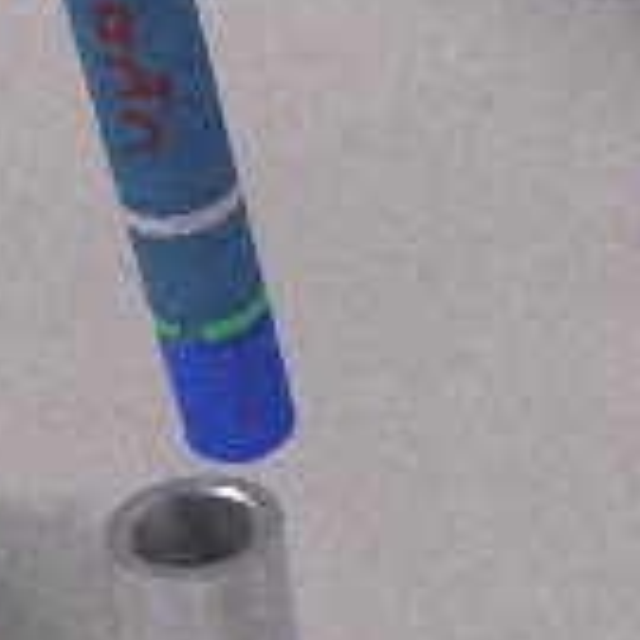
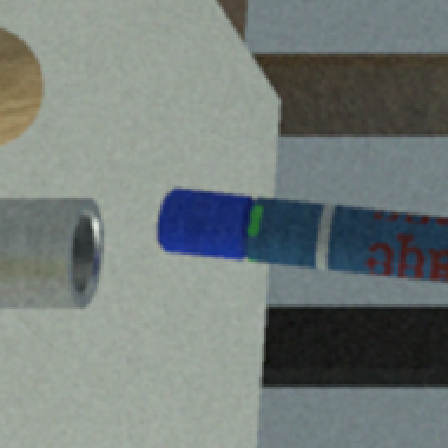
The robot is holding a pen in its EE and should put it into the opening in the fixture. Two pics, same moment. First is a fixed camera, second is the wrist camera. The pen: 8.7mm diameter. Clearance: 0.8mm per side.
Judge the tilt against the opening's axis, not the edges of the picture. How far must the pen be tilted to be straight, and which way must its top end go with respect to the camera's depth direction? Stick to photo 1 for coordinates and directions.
3 degrees, top end away from the camera
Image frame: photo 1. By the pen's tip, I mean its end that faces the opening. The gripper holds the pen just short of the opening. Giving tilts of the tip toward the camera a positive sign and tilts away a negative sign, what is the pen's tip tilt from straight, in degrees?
-3°
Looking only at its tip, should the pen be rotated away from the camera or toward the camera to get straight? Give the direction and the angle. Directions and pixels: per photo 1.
Toward the camera, 3°
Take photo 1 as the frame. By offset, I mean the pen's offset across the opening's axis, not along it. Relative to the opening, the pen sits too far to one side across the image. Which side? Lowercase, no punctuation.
right
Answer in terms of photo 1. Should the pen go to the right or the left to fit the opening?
It should go to the left.
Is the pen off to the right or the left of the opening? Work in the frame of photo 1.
It's off to the right.
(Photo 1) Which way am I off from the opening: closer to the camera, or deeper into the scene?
Closer to the camera.
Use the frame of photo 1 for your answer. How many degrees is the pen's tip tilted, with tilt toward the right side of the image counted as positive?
6°
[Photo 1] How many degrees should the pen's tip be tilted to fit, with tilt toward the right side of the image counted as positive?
-6°
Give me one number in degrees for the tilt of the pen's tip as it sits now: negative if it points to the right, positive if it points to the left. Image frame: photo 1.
-6°
